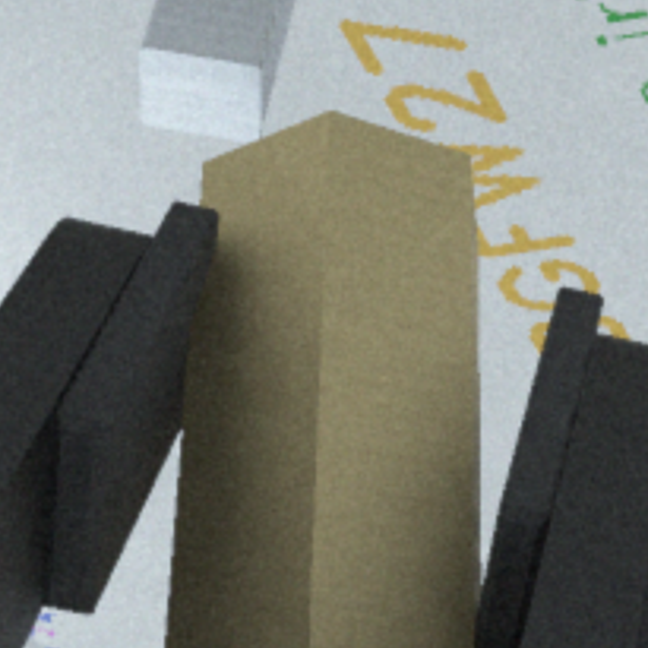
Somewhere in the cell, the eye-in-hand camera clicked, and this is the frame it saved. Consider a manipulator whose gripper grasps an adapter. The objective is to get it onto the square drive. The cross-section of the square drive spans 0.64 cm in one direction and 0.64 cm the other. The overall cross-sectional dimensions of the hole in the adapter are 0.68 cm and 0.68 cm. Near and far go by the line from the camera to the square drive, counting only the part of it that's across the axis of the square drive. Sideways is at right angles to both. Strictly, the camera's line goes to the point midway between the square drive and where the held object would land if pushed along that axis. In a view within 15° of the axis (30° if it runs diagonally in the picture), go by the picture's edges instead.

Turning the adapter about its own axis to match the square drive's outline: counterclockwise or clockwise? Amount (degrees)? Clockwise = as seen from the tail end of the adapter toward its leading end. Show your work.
Across its leading end, its midline runs from (212, 160) to (470, 237)
Matched to the square drive, that would run from (201, 192) to (484, 207)
So it's rolled about 22° clockwise
So: counterclockwise, 22°

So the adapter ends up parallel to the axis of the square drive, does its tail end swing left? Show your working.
Leading end at (345, 200)
20 mm back along its center line: (334, 525)
If it were straight, that would be at (274, 516)
The difference has a component of 60.4 px right
At about 21.32 px/mm, that's 60.4 / 21.32 = 2.8 mm
Its tail end leans asin(2.8 / 20) = 8° that way, so its leading end points left
So: yes

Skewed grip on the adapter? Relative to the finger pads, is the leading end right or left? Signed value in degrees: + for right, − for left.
-13
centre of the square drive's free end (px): (200, 96)
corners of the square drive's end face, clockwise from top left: (138, 46), (261, 67), (259, 144), (141, 125)
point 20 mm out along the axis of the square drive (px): (115, 395)
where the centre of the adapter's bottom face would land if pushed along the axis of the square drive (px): (363, 121)
